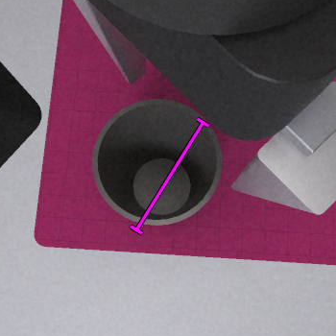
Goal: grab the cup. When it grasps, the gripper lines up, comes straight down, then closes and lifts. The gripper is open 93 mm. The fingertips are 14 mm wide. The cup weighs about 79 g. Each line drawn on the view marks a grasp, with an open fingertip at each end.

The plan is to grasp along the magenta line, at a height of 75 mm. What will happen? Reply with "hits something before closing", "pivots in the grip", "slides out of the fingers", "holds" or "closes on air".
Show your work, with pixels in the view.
Open fingertips: (136, 229) and (203, 122)
Way in: clear.
The fingers overlap it by 25 mm from their tips.
Width at the pads: 85 mm
Once gripped, the pads press on it about 10° from head-on.
Weight: about 79 g
Center of mass: (160, 176), 11 mm horizontally from the middle of where it's gripped
The pads can hold that.
Answer: holds
